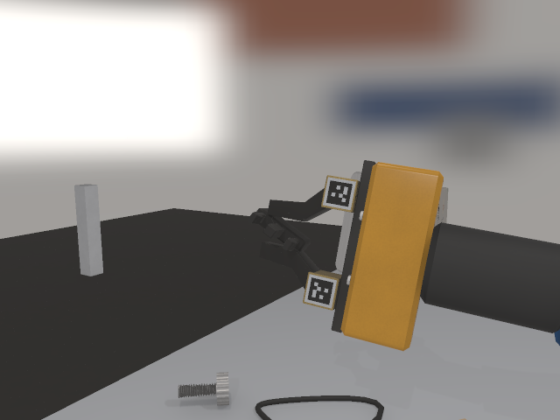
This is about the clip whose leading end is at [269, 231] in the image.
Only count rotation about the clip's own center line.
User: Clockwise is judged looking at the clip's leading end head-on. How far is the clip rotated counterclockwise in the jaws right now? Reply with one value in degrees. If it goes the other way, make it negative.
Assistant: -25

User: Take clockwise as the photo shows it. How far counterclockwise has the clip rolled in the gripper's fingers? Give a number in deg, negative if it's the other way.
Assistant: -25
